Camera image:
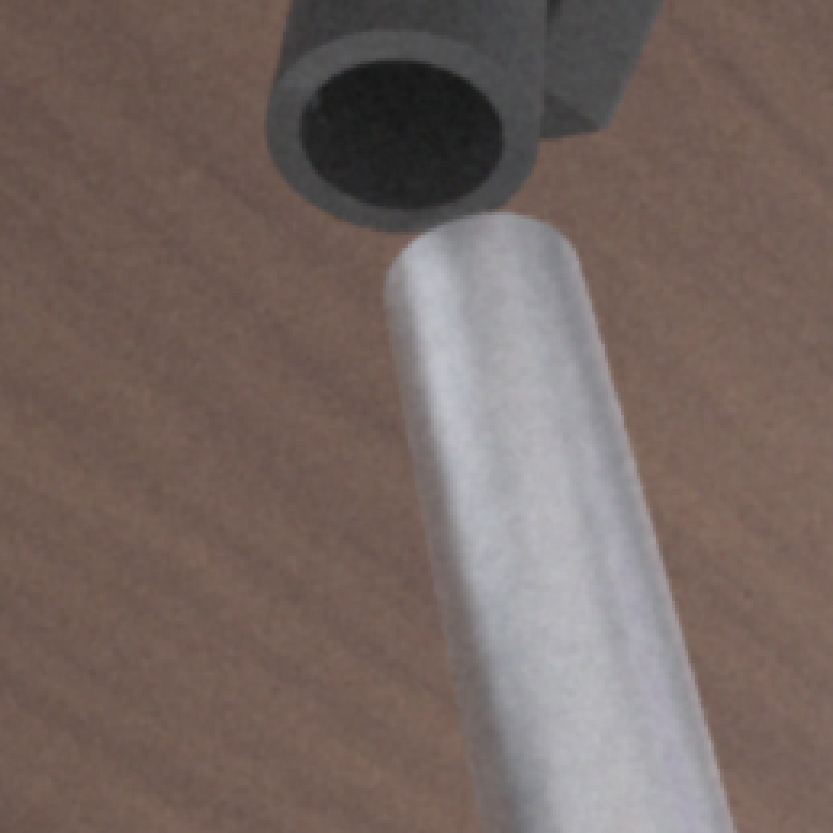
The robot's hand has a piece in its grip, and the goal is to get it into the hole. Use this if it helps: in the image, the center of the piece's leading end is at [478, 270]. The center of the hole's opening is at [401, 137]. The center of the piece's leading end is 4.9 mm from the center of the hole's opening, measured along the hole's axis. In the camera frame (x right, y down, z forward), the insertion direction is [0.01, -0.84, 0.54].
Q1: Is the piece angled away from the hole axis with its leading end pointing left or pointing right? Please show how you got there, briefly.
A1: Leading end at [478, 270]
30 mm back along its center line: [573, 684]
If it were straight, that would be at [450, 690]
The difference has a component of 121.9 px right
At about 19.01 px/mm, that's 121.9 / 19.01 = 6.4 mm
Its tail end leans asin(6.4 / 30) = 12° that way, so its leading end points left
So: left

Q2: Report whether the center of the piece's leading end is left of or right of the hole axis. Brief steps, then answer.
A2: Leading end at [478, 270], hole at [401, 137]
Gap along the axis ≈ 4.9 mm
Pushed straight in, it lands at [482, 216]
Its miss has a component of 88.7 px right
Scale that way ≈ 15.78 px/mm
Offset = 88.7 / 15.78 = 5.6 mm
So: right

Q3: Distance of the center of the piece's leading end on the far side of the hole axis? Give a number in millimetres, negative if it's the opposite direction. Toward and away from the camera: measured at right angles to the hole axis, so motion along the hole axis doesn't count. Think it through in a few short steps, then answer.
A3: Leading end at [478, 270], hole at [401, 137]
Gap along the axis ≈ 4.9 mm
Pushed straight in, it lands at [482, 216]
Its miss has a component of 70.8 px away from the camera
Scale that way ≈ 11.37 px/mm
Offset = 70.8 / 11.37 = 6.2 mm
So: 6.2
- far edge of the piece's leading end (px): [472, 322]
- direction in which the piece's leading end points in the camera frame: [-0.20, -0.83, 0.51]
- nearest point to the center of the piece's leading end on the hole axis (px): [394, 191]
